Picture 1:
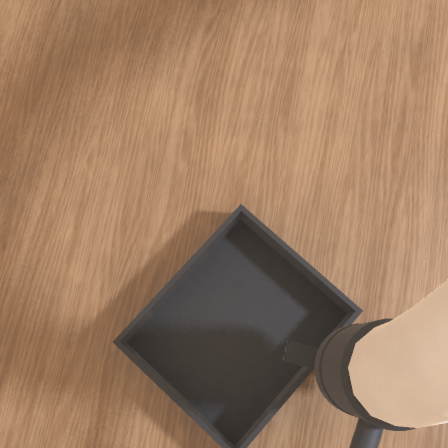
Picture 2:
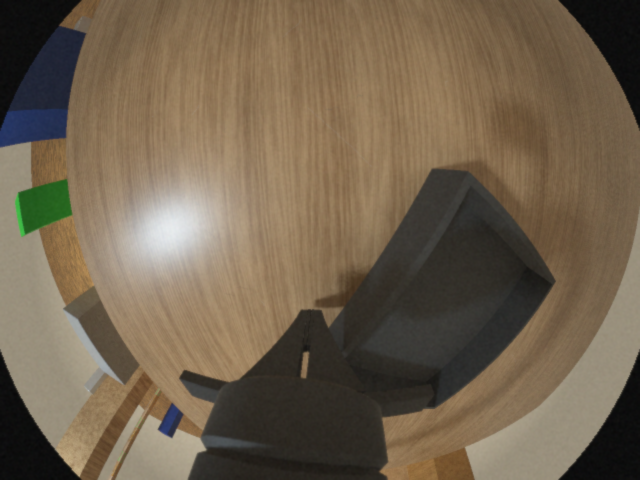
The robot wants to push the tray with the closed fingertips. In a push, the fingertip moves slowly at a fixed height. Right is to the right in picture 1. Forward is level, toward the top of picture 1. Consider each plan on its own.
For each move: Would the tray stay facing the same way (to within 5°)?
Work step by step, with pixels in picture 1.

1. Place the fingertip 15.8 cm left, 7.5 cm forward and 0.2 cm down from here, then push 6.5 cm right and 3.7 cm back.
Center of mass: [237, 327]
Path: [139, 271] to [219, 317]
The line of the push goes through the center of mass.
That leaves almost no lever to turn it.
Answer: Yes

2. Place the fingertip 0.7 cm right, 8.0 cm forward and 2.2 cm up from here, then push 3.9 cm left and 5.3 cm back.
Center of mass: [237, 327]
Path: [349, 261] to [300, 331]
Looking along the push, its line passes 4.0 cm left of the center of mass.
Pushing on the left turns it clockwise.
Answer: No

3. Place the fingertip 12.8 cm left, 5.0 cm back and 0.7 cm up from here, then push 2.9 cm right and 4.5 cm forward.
Center of mass: [237, 327]
Path: [172, 436] to [211, 373]
Looking along the push, its line passes 0.1 cm right of the center of mass.
That leaves almost no lever to turn it.
Answer: Yes
